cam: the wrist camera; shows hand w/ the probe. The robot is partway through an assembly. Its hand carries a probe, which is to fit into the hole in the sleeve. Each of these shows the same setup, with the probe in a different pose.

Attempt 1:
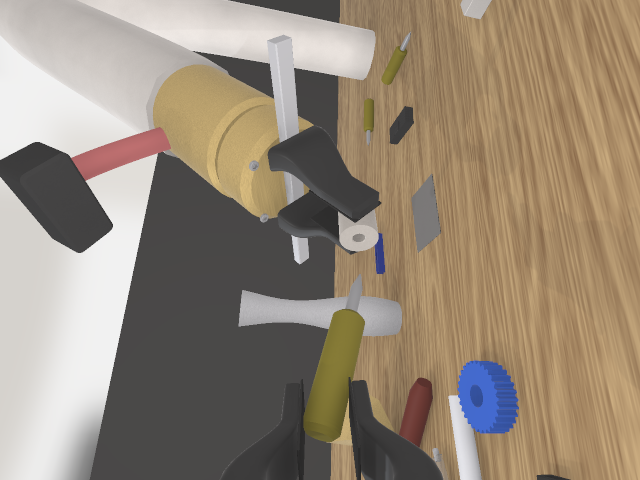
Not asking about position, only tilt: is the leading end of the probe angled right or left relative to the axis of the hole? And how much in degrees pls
16° right
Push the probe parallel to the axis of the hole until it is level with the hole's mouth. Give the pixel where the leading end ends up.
[358, 255]

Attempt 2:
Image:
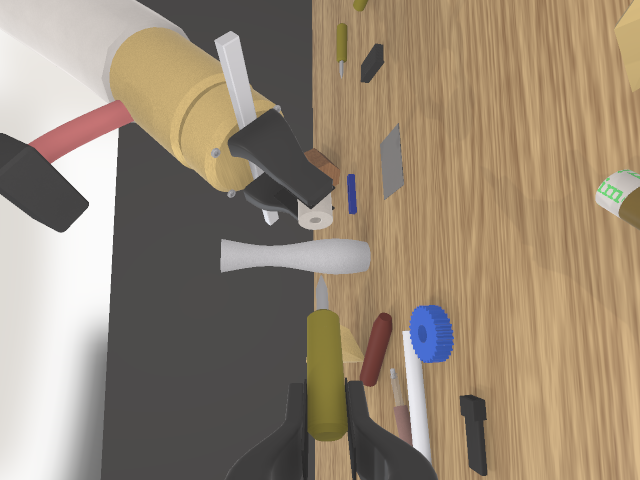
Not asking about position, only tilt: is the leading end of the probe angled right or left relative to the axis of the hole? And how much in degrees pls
1° right
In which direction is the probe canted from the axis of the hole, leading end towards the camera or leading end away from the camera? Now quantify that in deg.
17° away
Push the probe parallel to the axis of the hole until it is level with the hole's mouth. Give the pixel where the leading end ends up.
[318, 220]

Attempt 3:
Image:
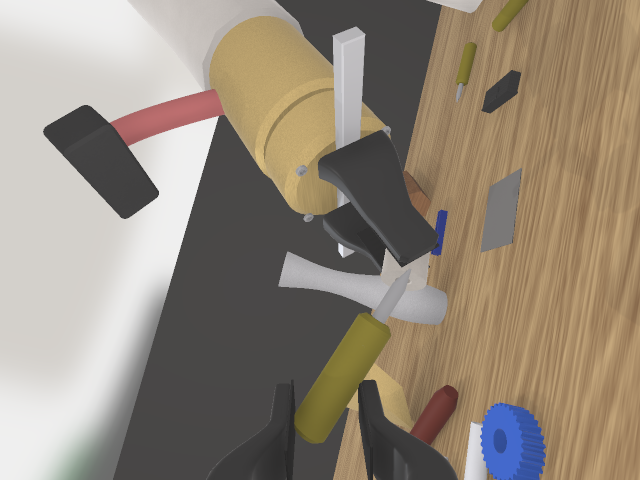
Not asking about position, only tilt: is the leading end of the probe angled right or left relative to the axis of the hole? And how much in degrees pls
24° right
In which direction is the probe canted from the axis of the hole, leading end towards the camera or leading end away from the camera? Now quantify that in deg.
20° towards
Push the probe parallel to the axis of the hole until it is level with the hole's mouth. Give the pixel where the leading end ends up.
[410, 268]

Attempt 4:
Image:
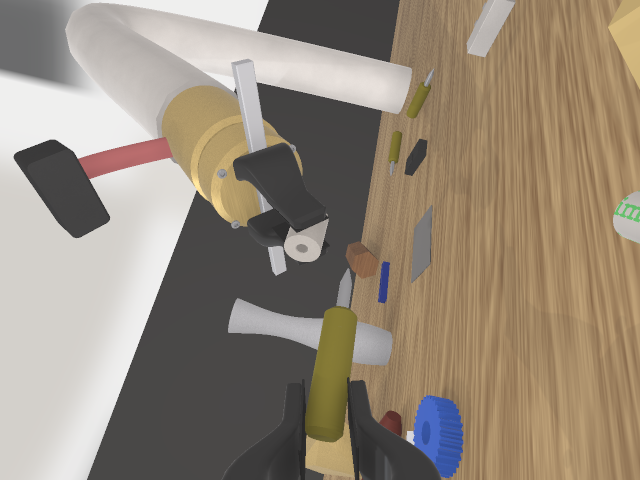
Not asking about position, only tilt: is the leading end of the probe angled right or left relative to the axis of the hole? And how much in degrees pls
1° left
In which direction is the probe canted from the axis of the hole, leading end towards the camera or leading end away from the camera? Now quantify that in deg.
8° towards
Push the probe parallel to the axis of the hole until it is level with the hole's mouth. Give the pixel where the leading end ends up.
[350, 257]

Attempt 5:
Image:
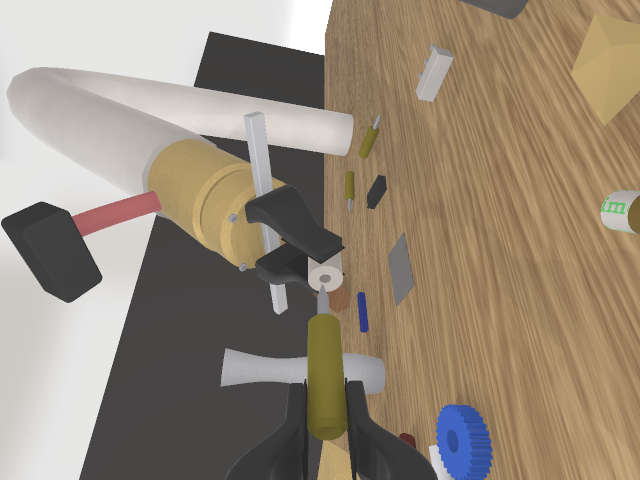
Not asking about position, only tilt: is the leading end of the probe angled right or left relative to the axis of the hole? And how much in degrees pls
0°
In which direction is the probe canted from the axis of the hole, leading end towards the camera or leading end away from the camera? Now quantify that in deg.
1° towards
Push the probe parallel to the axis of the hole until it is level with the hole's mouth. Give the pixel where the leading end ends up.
[322, 275]

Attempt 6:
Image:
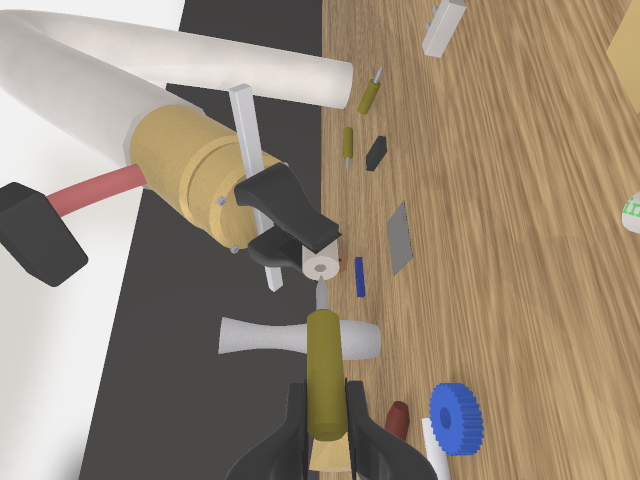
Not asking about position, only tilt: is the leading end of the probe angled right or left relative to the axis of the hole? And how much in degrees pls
0°
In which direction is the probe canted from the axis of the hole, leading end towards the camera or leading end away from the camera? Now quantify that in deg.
0°
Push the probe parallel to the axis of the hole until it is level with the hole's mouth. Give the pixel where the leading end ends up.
[320, 268]

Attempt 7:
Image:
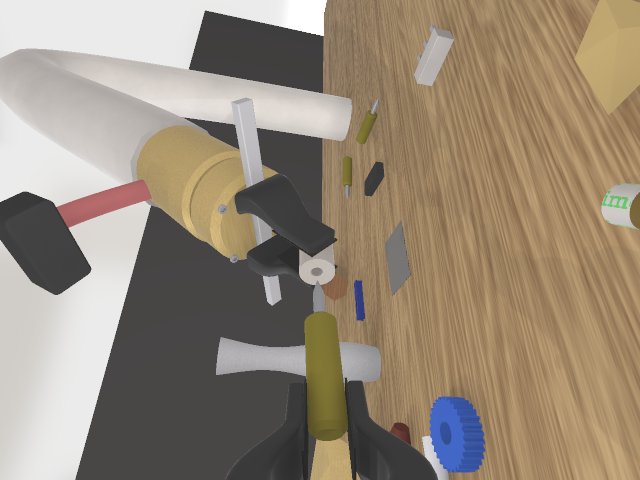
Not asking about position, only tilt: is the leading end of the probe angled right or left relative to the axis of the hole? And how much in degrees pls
2° left
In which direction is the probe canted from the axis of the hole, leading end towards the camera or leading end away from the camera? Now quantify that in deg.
2° towards
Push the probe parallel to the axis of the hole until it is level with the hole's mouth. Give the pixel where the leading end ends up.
[317, 272]

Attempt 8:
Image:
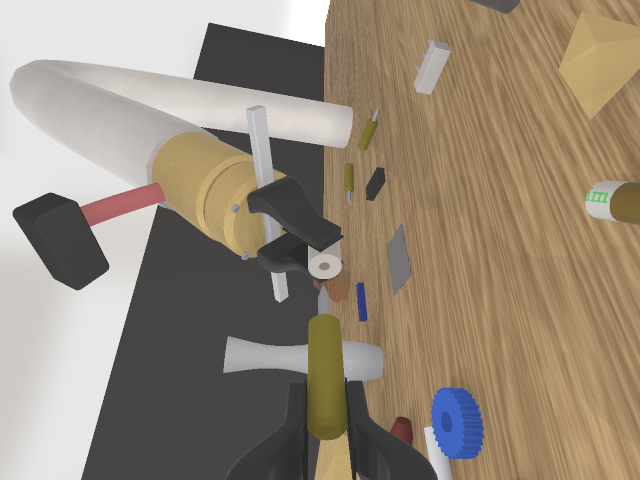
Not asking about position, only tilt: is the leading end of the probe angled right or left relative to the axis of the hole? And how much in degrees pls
1° right
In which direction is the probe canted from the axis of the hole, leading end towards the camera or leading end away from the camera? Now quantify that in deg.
1° away
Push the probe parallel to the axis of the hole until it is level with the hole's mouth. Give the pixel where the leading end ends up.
[322, 263]
